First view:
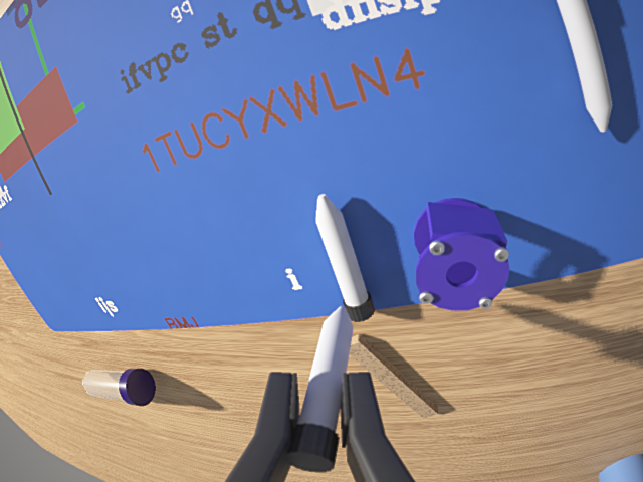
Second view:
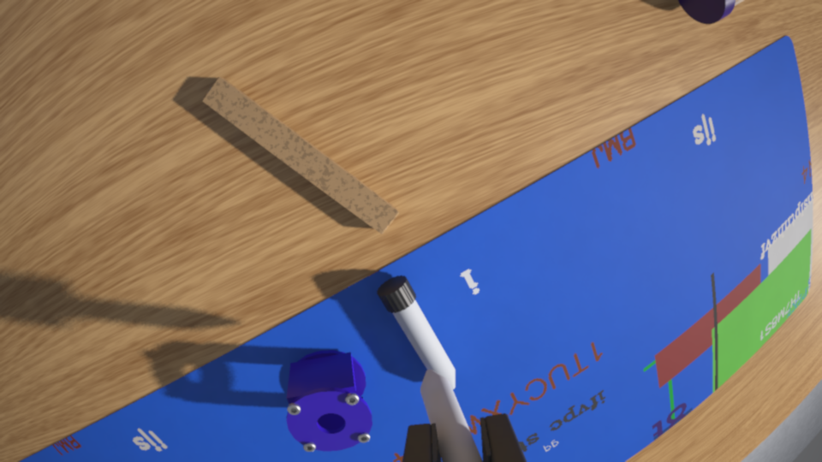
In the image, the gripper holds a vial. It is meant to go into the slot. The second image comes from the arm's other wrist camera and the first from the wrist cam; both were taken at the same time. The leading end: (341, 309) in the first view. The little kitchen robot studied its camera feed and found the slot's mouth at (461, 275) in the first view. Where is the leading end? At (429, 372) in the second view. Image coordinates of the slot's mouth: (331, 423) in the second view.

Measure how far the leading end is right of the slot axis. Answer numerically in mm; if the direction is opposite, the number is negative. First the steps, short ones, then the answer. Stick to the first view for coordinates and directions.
Leading end at (341, 309), slot at (461, 275)
Gap along the axis ≈ 3.7 mm
Pushed straight in, it lands at (343, 302)
Its miss has a component of 118.7 px left
Scale that way ≈ 2.82 px/mm
Offset = 118.7 / 2.82 = 42.1 mm
Answer: -42.1
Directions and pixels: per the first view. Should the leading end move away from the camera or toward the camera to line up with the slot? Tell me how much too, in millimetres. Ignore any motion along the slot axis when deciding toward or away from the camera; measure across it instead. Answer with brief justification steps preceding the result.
The first view: leading end at (341, 309), slot at (461, 275)
The second view: leading end at (429, 372), slot at (331, 423)
Let g be the gap along the axis, d the offset away from the first view's camera, and s the offset to the right in the first view
s ≈ -42.2 mm
In the first view it looks 3.3 mm out along the axis: 0.61 g + 0.76 d + 0.22 s = 3.3
In the second view it looks -17.0 mm out along the axis: 0.67 g - 0.7 d + 0.24 s = -17.0
Solving: g = 3.8 mm, d = 13.5 mm
Answer: toward, 13.5 mm
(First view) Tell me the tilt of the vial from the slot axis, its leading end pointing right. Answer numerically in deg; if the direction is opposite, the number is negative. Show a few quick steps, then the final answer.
Leading end at (341, 309)
50 mm back along its center line: (316, 430)
If it were straight, that would be at (312, 430)
The difference has a component of 3.3 px right
At about 3.67 px/mm, that's 3.3 / 3.67 = 0.9 mm
Its rear end leans asin(0.9 / 50) = 1° that way, so its leading end points left
Answer: -1
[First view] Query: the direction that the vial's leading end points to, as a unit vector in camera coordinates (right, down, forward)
[0.18, -0.51, 0.84]
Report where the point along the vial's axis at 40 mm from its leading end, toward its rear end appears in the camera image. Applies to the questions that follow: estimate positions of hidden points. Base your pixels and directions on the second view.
(458, 451)
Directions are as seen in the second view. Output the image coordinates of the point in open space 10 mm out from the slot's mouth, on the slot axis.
(332, 441)
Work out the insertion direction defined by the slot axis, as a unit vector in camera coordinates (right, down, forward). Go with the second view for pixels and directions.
[-0.18, -0.28, 0.94]
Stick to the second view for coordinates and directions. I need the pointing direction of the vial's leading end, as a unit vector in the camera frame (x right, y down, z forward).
[-0.17, -0.28, 0.94]
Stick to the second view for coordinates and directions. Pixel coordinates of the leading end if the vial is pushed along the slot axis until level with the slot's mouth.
(427, 366)
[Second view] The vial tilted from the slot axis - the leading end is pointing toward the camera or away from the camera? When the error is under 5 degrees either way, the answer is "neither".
neither
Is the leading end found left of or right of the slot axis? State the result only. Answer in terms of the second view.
right
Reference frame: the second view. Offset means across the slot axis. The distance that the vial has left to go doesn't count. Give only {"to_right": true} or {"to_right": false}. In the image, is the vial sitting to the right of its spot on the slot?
{"to_right": true}
